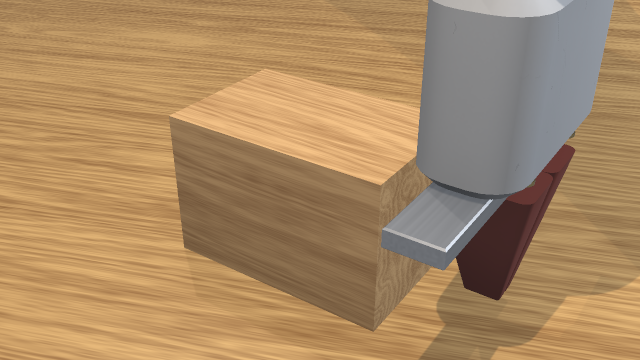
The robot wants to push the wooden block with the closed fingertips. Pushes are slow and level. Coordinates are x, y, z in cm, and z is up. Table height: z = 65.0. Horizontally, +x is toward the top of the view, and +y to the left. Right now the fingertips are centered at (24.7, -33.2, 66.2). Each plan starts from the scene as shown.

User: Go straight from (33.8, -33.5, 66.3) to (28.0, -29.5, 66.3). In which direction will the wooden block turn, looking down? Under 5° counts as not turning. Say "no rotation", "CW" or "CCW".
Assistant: CW

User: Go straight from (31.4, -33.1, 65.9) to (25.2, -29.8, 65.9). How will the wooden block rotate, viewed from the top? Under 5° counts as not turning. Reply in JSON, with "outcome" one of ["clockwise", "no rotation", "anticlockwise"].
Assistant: {"outcome": "clockwise"}

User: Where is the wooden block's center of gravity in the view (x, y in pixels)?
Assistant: (314, 187)

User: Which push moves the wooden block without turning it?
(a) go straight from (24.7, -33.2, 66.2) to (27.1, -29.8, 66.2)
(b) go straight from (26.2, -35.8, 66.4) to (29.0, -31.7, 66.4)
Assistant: (a)

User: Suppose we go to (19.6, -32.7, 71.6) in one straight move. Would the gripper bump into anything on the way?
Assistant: No.
